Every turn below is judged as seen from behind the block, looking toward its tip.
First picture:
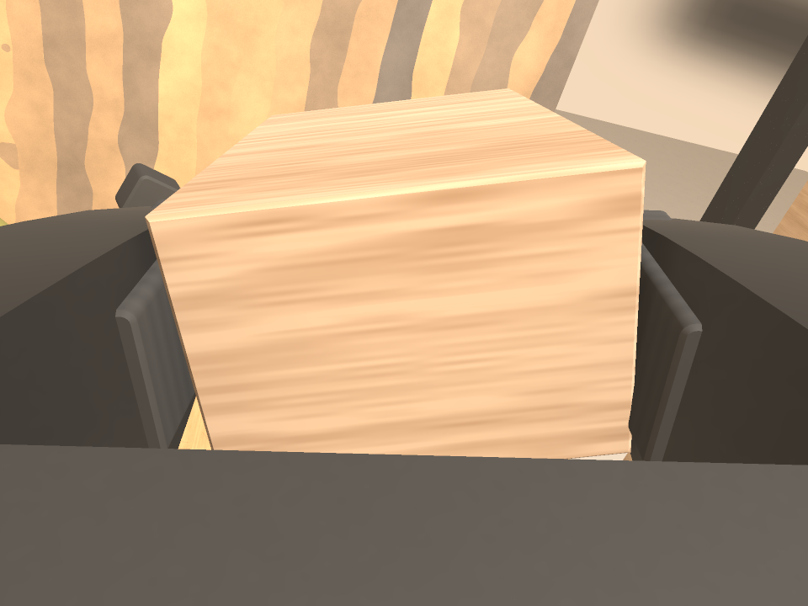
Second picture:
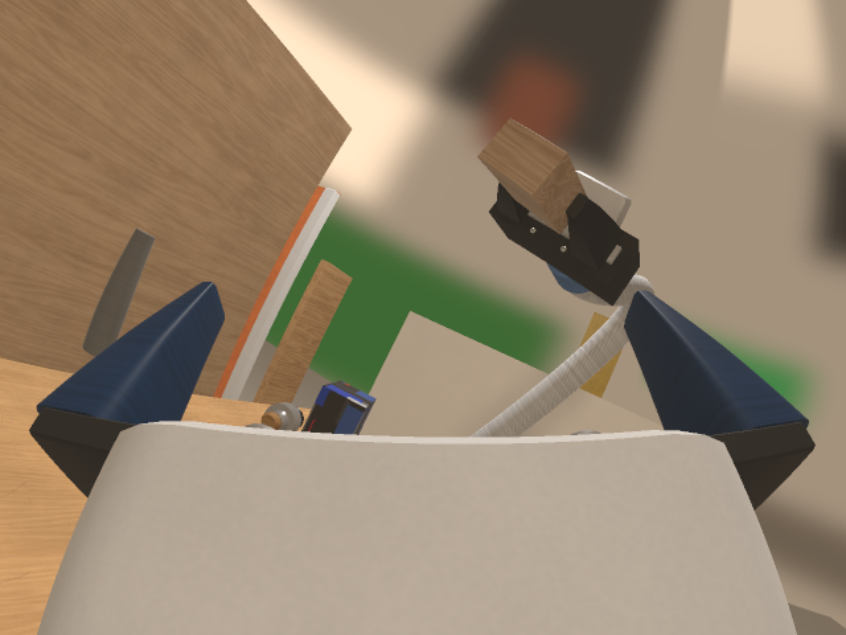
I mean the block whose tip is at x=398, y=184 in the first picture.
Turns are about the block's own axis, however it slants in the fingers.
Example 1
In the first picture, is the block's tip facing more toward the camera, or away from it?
away
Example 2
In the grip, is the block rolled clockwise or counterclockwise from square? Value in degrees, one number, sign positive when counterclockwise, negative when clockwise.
7
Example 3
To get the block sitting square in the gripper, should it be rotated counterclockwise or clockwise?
clockwise
